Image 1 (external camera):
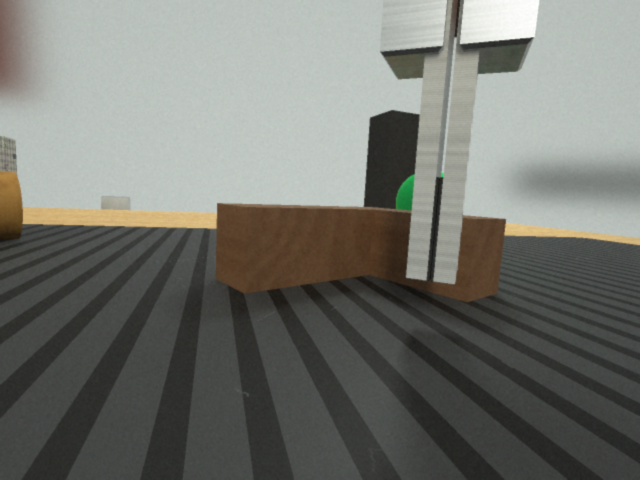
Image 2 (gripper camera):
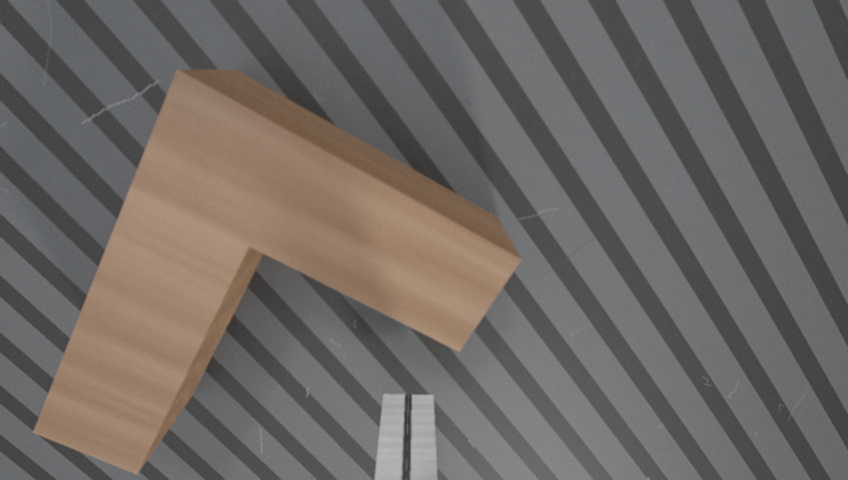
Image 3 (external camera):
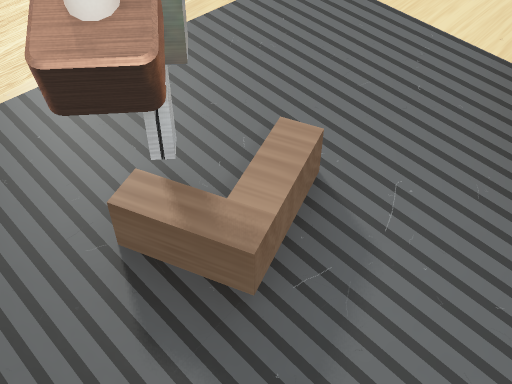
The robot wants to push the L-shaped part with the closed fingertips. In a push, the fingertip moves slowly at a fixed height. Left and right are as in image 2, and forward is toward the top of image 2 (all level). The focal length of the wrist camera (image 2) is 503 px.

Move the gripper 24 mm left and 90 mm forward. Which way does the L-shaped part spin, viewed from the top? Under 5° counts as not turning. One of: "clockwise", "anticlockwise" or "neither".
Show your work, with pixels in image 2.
The push goes from (407, 421) to (285, 54).
In image 2, it goes mostly up.
The center of mass is at (257, 257).
The push's line passes right of the center of mass.
Pushing up, right of the center of mass, turns it counterclockwise.
Answer: anticlockwise

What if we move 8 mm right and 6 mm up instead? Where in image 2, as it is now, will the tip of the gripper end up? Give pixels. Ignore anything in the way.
(439, 438)
